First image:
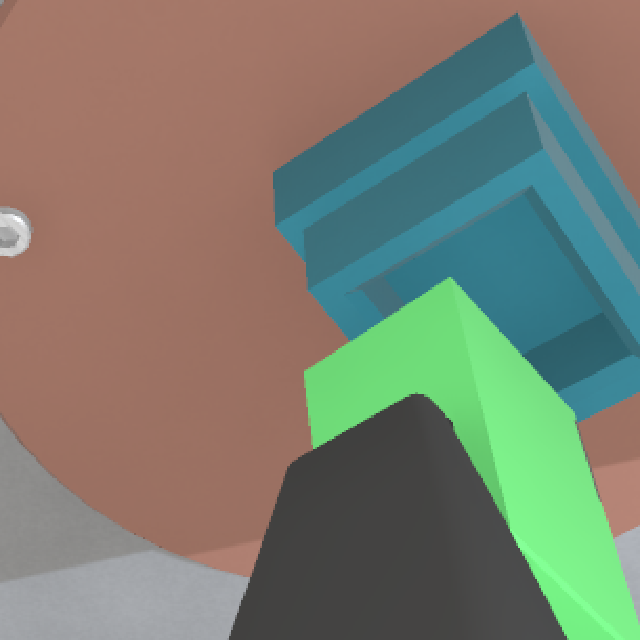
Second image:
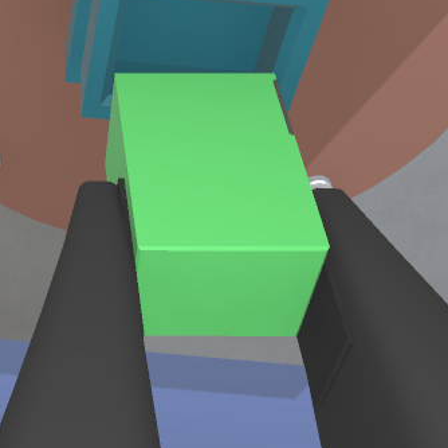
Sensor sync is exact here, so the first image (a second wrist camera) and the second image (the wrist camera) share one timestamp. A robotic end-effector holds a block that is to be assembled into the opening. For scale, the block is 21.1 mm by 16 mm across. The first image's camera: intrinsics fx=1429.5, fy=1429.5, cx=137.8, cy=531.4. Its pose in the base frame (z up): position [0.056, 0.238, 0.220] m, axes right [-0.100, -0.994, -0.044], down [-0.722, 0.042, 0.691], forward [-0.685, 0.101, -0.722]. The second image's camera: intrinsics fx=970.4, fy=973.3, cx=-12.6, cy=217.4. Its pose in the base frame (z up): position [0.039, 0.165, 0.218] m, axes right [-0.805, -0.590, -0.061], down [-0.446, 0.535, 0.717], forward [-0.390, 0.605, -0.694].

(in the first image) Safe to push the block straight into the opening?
Not yet. Tilt the block's rear end 3 degrees nearer to the camera, pivoting on its leading end. Turn it 4 degrees clockwise, as seen from its rear end. Shift the block 6.5 mm to the right and 1.7 mm nearer to the camera. Then guide it straight in.
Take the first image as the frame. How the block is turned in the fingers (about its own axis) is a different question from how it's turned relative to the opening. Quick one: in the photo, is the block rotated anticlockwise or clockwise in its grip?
It's rotated anticlockwise in its grip.
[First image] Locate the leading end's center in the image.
(440, 390)
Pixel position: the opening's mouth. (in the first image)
(500, 329)
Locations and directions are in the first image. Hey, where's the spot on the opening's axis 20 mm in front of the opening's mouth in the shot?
(533, 469)
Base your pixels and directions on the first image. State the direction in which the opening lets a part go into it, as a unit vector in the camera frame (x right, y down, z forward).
[0.04, -0.69, 0.72]
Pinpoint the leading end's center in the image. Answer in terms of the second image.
(185, 118)
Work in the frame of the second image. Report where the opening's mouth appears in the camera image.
(198, 58)
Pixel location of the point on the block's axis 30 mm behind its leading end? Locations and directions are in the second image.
(219, 285)
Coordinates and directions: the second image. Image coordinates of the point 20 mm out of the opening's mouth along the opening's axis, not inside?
(212, 157)
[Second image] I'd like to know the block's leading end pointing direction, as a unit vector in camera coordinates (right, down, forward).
[0.01, -0.72, 0.70]
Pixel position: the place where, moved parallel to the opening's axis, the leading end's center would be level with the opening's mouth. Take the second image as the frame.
(183, 96)
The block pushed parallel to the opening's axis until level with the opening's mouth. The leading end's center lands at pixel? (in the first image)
(434, 358)
